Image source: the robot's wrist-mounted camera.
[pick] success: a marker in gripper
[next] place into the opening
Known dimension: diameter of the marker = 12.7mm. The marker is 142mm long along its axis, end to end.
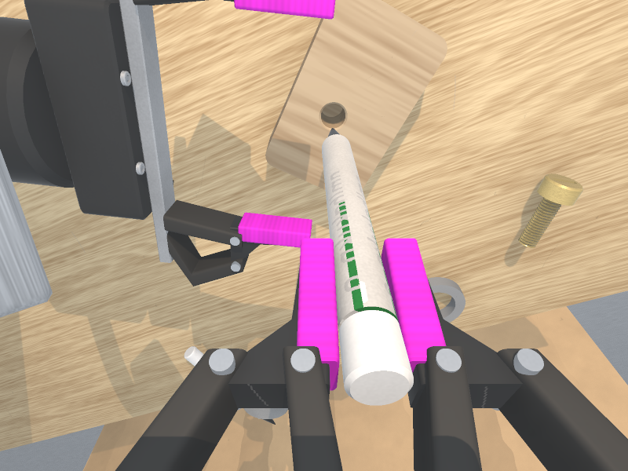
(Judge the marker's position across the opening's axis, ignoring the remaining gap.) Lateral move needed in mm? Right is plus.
1.2 mm

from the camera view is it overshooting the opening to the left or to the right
to the left

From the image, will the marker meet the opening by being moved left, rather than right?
No
